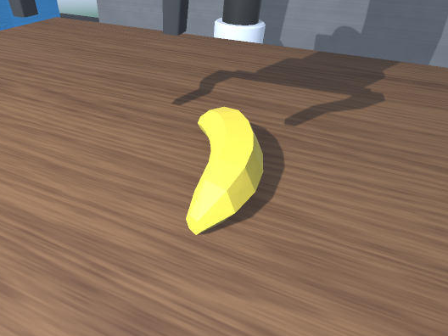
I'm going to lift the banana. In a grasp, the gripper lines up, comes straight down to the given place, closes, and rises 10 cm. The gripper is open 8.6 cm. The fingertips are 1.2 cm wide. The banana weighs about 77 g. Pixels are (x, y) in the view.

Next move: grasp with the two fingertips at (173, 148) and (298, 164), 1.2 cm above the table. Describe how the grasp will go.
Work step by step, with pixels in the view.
Way in: clear.
The fingers overlap it by 1.9 cm from their tips.
Width at the pads: 3.5 cm
Once gripped, the pads press on it about 5° from head-on.
Weight: about 77 g
Center of mass: (228, 153), 0.6 cm horizontally from the middle of where it's gripped
The pads can hold that.
Answer: It's held firmly, and lifts cleanly.
